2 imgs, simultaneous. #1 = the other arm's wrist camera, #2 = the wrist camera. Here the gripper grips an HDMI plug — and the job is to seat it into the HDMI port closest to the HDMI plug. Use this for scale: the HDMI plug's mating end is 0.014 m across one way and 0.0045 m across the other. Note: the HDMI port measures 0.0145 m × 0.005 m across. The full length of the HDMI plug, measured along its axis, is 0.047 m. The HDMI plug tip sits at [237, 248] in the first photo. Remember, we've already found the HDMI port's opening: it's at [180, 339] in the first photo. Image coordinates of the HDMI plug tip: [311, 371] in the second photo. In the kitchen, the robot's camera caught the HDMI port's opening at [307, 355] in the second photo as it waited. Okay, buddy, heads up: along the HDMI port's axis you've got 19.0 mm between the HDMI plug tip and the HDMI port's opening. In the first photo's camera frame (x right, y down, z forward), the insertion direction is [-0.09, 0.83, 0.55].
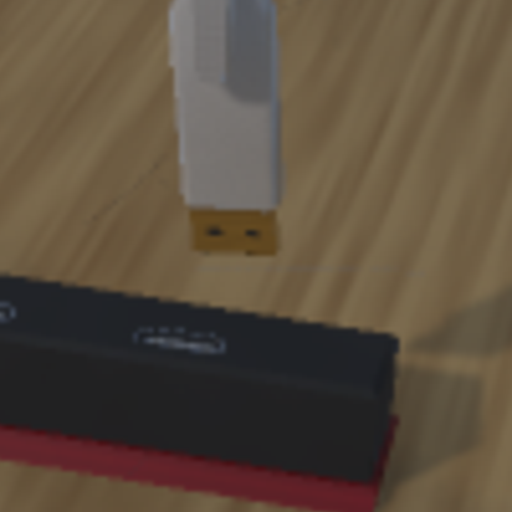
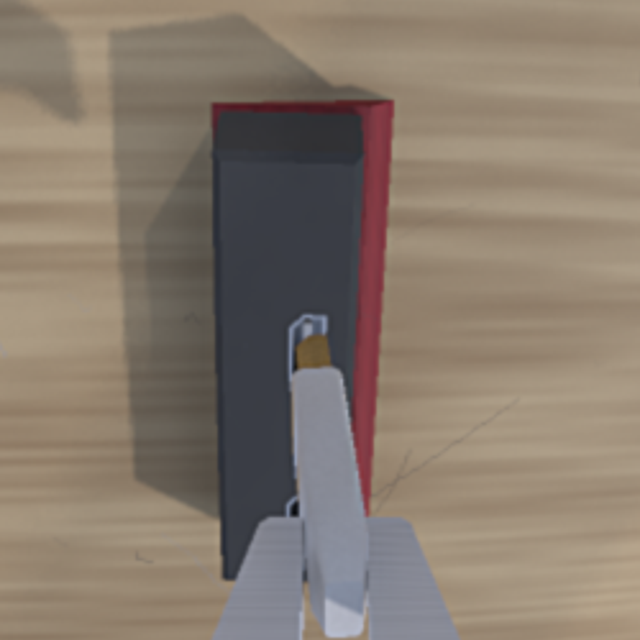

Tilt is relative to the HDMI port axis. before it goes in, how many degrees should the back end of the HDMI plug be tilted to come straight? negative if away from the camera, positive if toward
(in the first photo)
-4°
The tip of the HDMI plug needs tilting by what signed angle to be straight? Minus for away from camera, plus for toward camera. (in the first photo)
+4°
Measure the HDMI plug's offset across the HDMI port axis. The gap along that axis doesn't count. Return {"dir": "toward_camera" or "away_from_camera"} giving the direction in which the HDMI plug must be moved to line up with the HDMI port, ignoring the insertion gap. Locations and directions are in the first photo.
{"dir": "away_from_camera"}
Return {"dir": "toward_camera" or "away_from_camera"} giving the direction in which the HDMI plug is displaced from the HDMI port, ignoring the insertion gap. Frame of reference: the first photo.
{"dir": "toward_camera"}
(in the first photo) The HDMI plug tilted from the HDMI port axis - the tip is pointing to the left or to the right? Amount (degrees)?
right, 6 degrees
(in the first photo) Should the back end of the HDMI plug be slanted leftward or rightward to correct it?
It should be slanted rightward.
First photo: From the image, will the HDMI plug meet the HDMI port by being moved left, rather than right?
Yes
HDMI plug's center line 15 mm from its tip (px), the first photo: [232, 166]
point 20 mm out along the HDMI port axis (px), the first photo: [184, 232]
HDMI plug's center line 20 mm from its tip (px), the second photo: [323, 460]
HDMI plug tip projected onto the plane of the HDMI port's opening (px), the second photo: [312, 307]
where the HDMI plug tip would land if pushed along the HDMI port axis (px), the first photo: [231, 349]
